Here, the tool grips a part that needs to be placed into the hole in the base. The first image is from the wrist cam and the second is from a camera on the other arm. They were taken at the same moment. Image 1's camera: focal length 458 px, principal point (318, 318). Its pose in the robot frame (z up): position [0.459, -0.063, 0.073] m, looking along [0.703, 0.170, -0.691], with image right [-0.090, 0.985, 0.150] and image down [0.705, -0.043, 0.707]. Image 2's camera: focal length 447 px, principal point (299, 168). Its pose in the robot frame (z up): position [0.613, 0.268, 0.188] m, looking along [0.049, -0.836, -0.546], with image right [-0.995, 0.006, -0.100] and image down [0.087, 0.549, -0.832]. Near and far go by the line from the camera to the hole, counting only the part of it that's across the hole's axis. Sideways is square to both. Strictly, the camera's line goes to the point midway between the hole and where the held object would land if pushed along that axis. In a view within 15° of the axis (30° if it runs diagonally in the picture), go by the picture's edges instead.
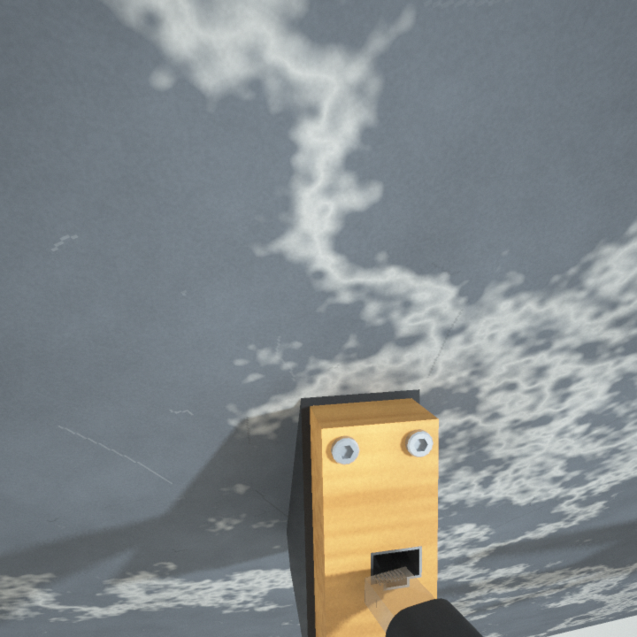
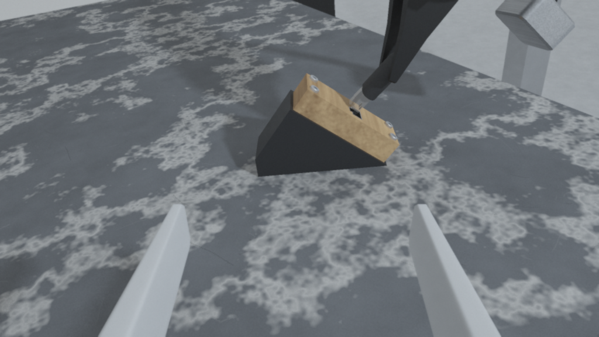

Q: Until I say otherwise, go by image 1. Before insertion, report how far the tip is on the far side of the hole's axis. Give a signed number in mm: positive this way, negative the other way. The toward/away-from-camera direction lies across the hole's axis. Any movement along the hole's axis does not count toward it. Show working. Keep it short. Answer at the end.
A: Image 1: tip at (384, 583), hole at (396, 565)
Image 2: tip at (354, 106), hole at (356, 112)
Let g be the gap along the axis, d the offset away from image 1's camera, and s the offset to the right in image 1
s ≈ -4.7 mm
In image 1 it looks 2.2 mm out along the axis: 0.63 g + 0.77 d + 0.02 s = 2.2
In image 2 it looks 3.2 mm out along the axis: 0.95 g - 0.21 d - 0.21 s = 3.2
Solving: g = 2.5 mm, d = 0.9 mm
Answer: 0.9
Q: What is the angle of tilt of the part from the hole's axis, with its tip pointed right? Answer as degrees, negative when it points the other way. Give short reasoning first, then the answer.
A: Tip at (384, 583)
10 mm back along its center line: (406, 610)
If it were straight, that would be at (398, 613)
The difference has a component of 8.6 px right
At about 4.41 px/mm, that's 8.6 / 4.41 = 2.0 mm
Its rear end leans asin(2.0 / 10) = 12° that way, so its tip points left
Answer: -12
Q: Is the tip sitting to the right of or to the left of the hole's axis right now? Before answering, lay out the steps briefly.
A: Tip at (384, 583), hole at (396, 565)
Gap along the axis ≈ 2.5 mm
Pushed straight in, it lands at (381, 577)
Its miss has a component of 18.5 px left
Scale that way ≈ 3.94 px/mm
Offset = 18.5 / 3.94 = 4.7 mm
Answer: left
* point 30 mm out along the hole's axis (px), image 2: (382, 80)
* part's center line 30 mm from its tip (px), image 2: (382, 77)
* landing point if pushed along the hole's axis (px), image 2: (352, 108)
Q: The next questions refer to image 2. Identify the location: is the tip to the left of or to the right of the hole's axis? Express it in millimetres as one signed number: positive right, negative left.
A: -4.0
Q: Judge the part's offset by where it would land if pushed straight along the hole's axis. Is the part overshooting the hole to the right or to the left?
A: left
